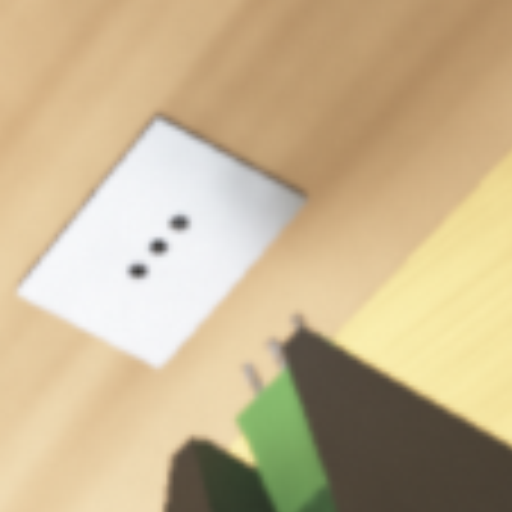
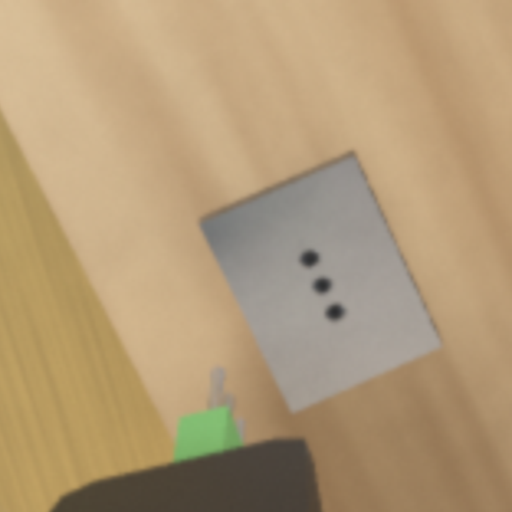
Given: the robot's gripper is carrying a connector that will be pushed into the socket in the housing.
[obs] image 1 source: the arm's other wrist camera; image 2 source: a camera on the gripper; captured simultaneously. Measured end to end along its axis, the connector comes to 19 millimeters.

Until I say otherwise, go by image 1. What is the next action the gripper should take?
Tilt the connector's back end 12 degrees left, pivoting on its tip. Twist it 7 degrees counterclockwise, as seen from its back end. Move the connector 7.5 mm left and 4.5 mm closer to the camera. Then slide it straight in.
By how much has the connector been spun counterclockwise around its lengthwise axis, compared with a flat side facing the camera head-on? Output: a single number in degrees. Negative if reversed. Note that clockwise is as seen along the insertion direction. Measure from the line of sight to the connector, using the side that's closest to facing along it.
26
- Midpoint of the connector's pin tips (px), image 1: (272, 343)
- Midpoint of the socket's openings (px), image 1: (158, 247)
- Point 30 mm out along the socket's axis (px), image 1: (170, 493)
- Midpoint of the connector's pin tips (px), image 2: (228, 397)
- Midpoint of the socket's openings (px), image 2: (322, 286)
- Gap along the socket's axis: 7.4 mm
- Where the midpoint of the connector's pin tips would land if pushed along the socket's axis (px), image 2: (227, 345)
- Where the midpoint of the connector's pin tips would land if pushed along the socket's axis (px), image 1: (266, 287)
